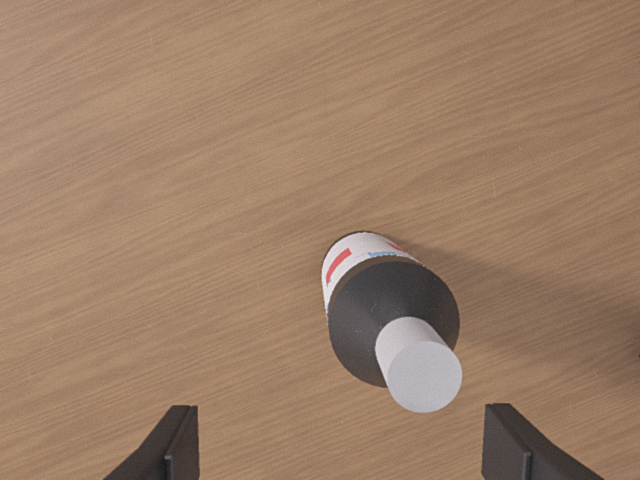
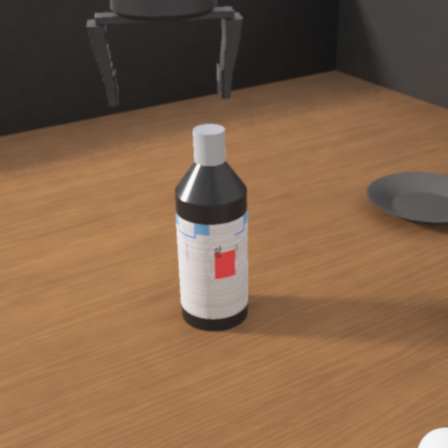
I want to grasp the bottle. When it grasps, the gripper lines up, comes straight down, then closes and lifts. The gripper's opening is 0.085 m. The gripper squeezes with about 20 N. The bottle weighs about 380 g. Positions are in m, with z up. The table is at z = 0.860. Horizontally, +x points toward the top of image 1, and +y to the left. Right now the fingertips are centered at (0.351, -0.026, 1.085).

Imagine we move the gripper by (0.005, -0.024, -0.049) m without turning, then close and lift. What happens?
It's held firmly, and lifts cleanly.

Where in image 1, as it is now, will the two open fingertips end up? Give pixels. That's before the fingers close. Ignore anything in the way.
(288, 358) and (494, 357)

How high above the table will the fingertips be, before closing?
0.176 m
